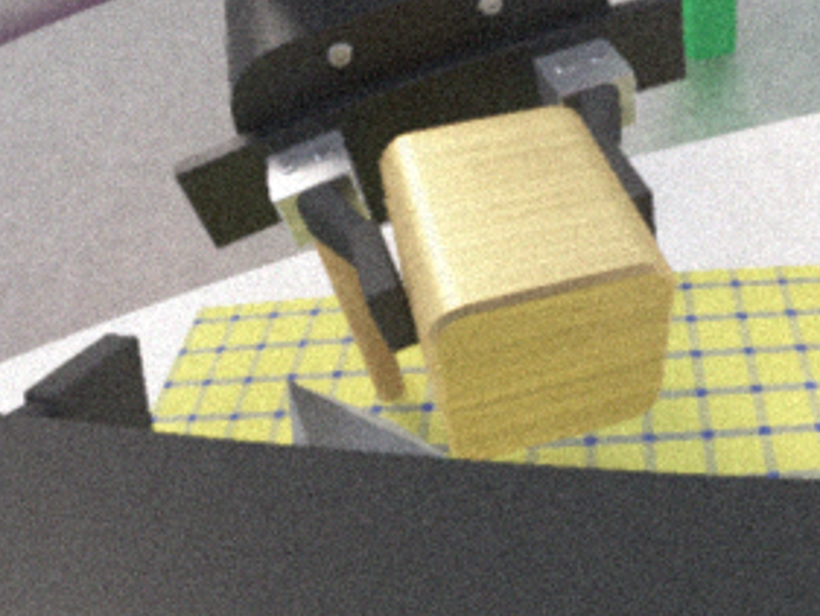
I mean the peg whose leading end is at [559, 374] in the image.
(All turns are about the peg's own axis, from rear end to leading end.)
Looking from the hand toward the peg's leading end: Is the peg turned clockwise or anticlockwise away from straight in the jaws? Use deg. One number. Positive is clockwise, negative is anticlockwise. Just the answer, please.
-8
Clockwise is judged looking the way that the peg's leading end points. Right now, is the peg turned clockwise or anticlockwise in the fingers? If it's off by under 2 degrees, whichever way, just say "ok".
Anticlockwise
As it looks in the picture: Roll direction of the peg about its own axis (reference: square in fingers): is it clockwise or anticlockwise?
Clockwise
